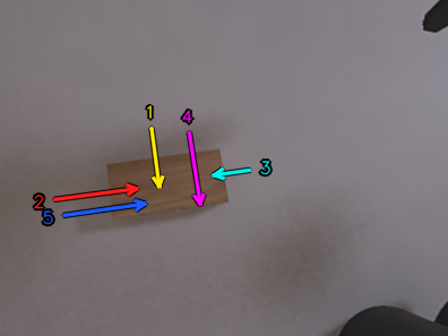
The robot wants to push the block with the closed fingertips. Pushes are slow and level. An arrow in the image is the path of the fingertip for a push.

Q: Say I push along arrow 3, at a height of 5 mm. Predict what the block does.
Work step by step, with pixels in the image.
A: The push goes from [249, 170] to [213, 175].
In the image, it goes mostly left.
The center of mass is at [167, 184].
The push's line passes through the center of mass.
Pushing left, through the center of mass, slides it with almost no turn.
Answer: It slides along with almost no turn.
